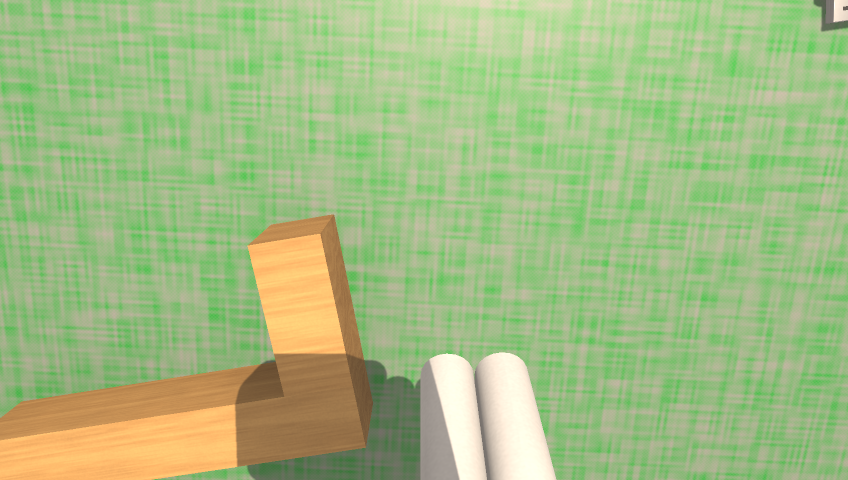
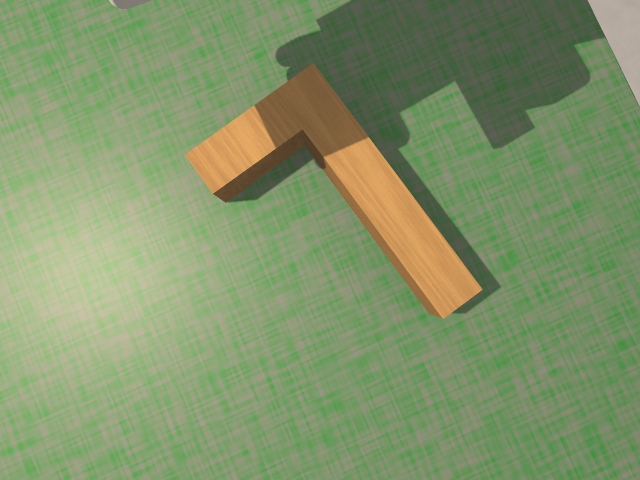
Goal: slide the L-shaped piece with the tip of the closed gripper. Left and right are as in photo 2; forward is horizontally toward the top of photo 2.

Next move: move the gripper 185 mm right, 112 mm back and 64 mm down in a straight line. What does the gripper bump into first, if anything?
Nothing
